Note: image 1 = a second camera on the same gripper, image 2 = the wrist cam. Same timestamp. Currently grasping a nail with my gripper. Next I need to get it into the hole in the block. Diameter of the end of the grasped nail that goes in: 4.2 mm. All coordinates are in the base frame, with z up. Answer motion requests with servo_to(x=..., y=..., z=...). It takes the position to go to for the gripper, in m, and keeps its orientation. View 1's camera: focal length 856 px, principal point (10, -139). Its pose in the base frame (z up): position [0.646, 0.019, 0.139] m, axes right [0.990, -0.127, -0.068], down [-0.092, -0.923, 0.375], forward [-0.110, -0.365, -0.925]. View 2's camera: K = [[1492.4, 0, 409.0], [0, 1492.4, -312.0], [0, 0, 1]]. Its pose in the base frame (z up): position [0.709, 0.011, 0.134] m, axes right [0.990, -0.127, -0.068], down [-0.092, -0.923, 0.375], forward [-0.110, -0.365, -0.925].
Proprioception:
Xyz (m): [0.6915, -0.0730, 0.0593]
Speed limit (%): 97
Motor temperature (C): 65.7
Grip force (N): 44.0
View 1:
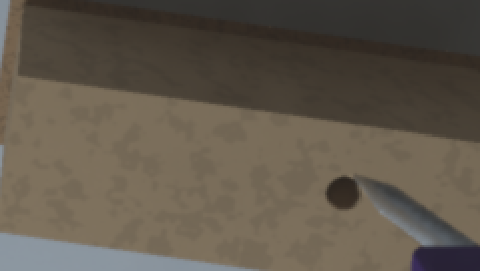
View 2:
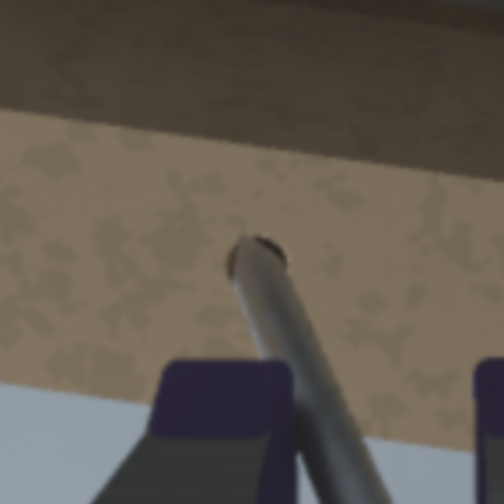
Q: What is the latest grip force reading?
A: 44.0 N
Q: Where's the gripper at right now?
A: [0.6915, -0.0730, 0.0593]
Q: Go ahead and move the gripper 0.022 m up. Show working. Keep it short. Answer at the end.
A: Now at [0.6915, -0.0730, 0.0593]
Move by [0.0000, 0.0000, 0.0220]
x: 0.6915 + 0.0000 = 0.6915
y: -0.0730 + 0.0000 = -0.0730
z: 0.0593 + 0.0220 = 0.0813
Answer: servo_to(x=0.6915, y=-0.0730, z=0.0813)
